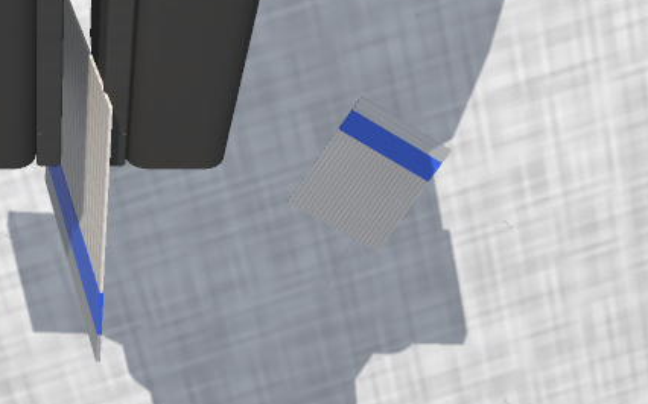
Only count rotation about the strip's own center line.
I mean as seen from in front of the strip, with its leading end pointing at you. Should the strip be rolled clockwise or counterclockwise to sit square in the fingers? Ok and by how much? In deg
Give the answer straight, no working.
10° counterclockwise
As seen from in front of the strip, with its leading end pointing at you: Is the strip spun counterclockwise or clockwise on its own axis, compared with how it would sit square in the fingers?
clockwise
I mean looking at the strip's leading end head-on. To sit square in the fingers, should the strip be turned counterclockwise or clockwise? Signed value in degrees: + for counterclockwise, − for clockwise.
10
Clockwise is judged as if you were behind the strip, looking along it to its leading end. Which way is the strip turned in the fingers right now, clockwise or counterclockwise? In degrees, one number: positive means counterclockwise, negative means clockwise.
10
